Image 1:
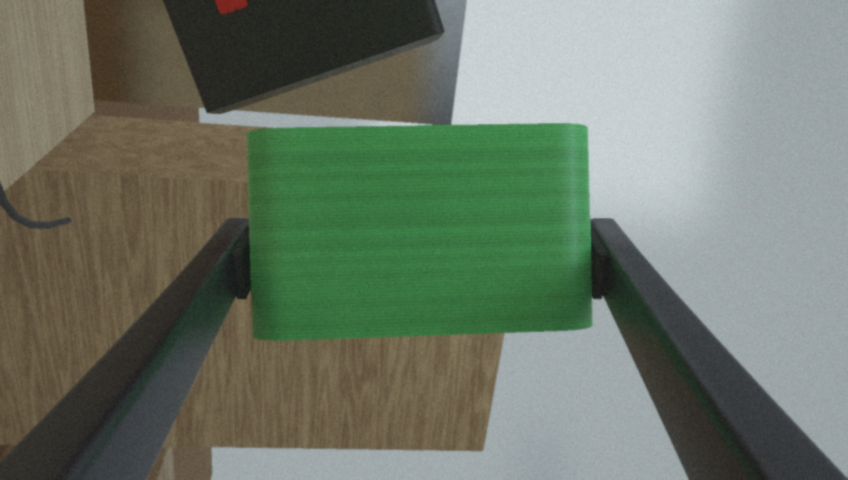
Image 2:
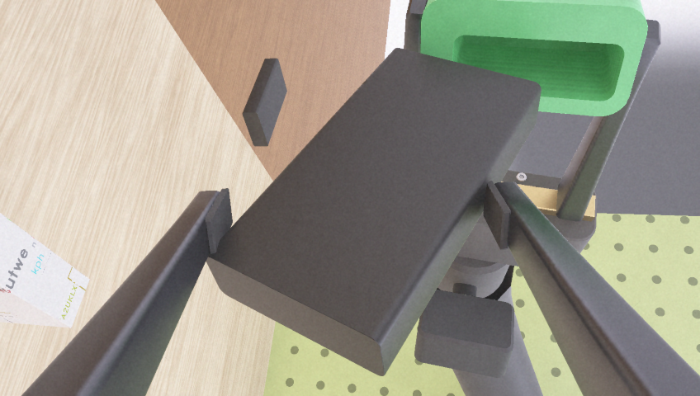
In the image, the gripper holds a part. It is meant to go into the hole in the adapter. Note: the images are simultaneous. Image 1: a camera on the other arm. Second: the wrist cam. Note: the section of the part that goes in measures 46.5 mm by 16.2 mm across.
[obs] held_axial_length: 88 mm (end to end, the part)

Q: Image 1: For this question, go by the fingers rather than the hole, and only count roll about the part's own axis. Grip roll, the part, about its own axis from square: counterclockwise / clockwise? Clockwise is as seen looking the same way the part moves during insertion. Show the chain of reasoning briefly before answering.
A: Across its leading end, its midline runs from (213, 114) to (441, 36)
Square in the fingers, that would run from (215, 114) to (442, 34)
So it's rolled about 5° counterclockwise
=> Counterclockwise
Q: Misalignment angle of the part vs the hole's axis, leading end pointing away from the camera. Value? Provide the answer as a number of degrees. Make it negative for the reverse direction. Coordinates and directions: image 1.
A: +9
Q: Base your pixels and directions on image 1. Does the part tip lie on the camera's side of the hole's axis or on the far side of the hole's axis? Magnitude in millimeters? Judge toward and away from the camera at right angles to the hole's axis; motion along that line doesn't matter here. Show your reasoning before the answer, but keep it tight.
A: Image 1: leading end at (328, 74), hole at (431, 136)
Image 2: leading end at (462, 86), hole at (533, 68)
Let g be the gap along the axis, d the offset away from image 1's camera, and s the offset to the right in image 1
s ≈ -19.8 mm
In image 1 it looks 12.2 mm out along the axis: 0.99 g - 0.13 d - 0.01 s = 12.2
In image 2 it looks 5.0 mm out along the axis: 0.45 g - 0.89 d + 0.09 s = 5.0
Solving: g = 11.9 mm, d = -1.6 mm
=> Camera's side, 1.6 mm
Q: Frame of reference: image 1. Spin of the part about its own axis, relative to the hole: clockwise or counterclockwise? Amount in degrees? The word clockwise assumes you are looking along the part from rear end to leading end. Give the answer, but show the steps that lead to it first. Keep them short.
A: Across its leading end, its midline runs from (213, 114) to (441, 36)
Matched to the hole, that would run from (213, 114) to (441, 36)
So it's rolled about 0°
=> 0 degrees
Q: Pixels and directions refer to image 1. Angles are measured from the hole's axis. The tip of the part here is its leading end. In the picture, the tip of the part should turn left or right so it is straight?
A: left
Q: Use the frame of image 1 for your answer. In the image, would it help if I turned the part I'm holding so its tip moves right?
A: No
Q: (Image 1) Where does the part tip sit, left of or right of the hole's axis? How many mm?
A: Left, 19.8 mm
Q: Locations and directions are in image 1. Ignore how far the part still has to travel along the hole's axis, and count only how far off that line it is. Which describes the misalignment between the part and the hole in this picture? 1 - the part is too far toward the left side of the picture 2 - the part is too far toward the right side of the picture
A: 1
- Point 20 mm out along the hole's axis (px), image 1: (429, 34)
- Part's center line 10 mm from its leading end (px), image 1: (309, 23)
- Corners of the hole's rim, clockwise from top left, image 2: (453, 34), (627, 44), (612, 102), (450, 89)
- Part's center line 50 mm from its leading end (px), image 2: (377, 198)
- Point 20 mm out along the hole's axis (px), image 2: (531, 101)
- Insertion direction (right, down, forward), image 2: [0.25, -0.62, 0.74]
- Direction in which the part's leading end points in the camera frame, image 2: [0.53, -0.67, 0.53]
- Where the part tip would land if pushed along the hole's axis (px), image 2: (466, 67)
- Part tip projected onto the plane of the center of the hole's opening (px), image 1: (329, 137)
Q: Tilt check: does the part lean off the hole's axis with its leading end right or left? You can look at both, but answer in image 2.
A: Right
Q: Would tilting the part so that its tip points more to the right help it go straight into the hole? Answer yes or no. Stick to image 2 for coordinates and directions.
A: no
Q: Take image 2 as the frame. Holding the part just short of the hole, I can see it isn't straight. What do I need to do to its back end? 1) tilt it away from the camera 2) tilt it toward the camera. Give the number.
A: 2
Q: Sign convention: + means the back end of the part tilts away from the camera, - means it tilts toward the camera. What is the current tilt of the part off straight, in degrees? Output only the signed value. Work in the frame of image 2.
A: +10
